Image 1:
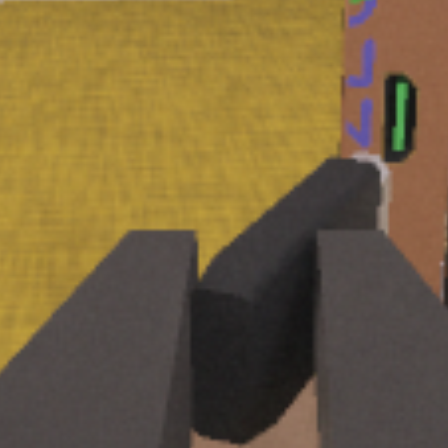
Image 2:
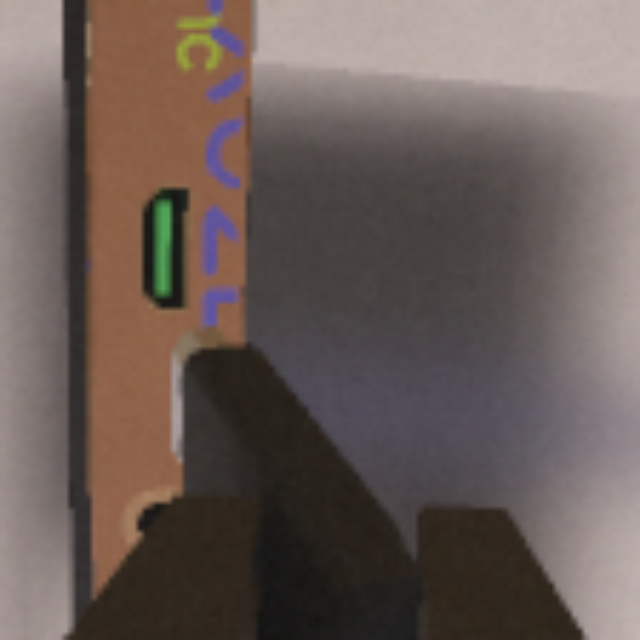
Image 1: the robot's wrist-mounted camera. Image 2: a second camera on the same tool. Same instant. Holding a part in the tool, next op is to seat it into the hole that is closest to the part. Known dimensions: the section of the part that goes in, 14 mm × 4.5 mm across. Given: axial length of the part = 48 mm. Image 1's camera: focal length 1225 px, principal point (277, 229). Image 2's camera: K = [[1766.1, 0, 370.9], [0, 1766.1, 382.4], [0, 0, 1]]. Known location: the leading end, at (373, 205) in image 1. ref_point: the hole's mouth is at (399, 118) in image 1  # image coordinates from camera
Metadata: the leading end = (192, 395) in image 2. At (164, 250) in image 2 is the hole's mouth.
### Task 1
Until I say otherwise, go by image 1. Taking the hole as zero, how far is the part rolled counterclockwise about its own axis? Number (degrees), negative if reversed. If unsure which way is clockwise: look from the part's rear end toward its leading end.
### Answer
1

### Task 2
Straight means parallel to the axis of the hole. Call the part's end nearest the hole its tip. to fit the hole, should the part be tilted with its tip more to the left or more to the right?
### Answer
left
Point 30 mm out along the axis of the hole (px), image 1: (381, 181)
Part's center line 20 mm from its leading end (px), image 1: (320, 261)
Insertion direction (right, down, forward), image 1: [0.18, -0.37, 0.91]
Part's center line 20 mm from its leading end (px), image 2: (257, 493)
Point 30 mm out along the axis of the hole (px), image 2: (183, 355)
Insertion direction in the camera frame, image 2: [-0.17, -0.41, 0.89]
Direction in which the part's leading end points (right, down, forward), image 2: [-0.36, -0.41, 0.84]
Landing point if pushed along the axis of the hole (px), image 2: (165, 250)
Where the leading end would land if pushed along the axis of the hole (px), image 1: (398, 118)

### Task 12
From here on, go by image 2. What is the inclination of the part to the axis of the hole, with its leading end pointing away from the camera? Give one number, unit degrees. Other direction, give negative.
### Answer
-3

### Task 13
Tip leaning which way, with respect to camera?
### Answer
Toward the camera.
